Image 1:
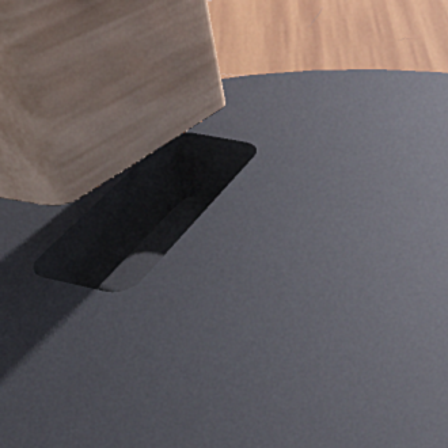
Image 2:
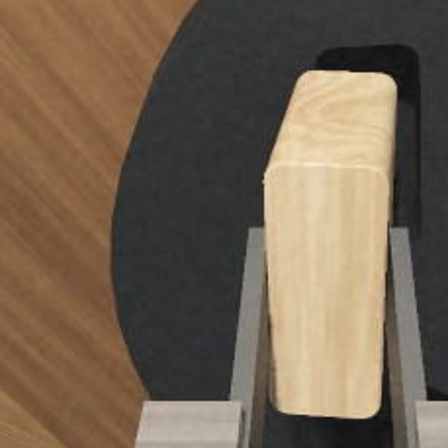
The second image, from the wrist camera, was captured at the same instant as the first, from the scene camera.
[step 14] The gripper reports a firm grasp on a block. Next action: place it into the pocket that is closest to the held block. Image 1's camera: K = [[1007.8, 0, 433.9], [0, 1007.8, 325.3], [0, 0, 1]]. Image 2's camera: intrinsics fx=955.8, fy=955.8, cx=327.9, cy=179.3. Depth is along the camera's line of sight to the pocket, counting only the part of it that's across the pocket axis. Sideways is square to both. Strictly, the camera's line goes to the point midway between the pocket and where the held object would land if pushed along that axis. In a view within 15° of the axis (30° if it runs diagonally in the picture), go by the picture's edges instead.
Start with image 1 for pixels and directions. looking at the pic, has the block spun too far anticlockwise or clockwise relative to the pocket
clockwise
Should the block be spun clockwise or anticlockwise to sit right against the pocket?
anticlockwise
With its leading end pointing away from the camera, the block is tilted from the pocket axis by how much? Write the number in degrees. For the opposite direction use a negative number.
-8.9
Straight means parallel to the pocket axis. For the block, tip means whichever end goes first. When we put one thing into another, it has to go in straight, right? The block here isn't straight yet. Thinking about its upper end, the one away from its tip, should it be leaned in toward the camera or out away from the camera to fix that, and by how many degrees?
In toward the camera, 8.9 degrees.
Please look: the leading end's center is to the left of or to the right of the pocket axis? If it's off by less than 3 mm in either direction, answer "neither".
Left
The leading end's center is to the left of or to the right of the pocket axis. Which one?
Left
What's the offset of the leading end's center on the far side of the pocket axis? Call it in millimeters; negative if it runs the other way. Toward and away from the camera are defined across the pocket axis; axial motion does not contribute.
4.0
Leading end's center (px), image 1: [113, 145]
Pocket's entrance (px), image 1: [153, 203]
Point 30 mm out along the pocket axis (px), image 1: [119, 67]
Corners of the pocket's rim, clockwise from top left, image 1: [22, 272], [174, 129], [264, 145], [126, 296]
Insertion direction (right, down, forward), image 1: [0.02, 0.75, 0.66]
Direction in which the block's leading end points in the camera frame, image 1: [0.06, 0.84, 0.54]
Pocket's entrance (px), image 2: [370, 155]
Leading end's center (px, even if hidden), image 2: [345, 186]
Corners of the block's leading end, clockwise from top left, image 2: [298, 71], [395, 74], [387, 290], [300, 285]
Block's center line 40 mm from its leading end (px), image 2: [327, 287]
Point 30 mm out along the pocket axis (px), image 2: [376, 234]
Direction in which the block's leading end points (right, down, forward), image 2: [0.09, -0.45, 0.89]
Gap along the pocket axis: 12.4 mm
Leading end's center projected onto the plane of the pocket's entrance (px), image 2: [344, 155]
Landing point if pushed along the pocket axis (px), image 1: [128, 198]
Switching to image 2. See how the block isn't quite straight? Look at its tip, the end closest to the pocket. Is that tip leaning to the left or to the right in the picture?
Right
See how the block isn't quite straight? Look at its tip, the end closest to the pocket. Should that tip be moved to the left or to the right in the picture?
Left
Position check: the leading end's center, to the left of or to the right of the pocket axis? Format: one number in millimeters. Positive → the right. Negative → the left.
-6.0
